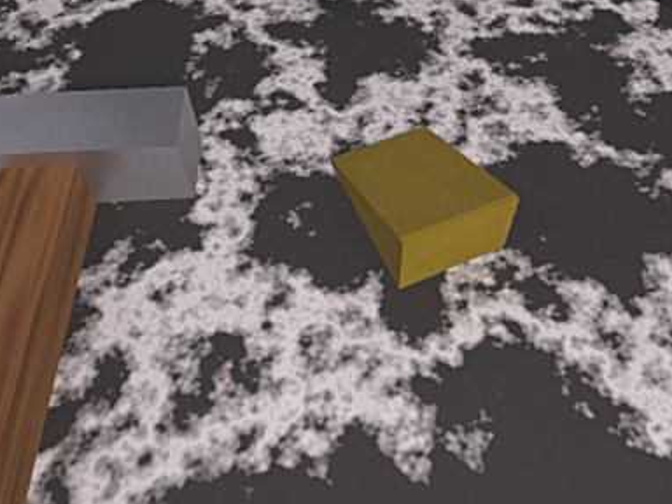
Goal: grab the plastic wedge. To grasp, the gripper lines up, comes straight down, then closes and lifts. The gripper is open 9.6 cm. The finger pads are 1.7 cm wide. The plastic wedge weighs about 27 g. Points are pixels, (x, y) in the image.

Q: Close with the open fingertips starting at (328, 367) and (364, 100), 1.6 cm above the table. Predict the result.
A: It slips out of the fingers as they lift.
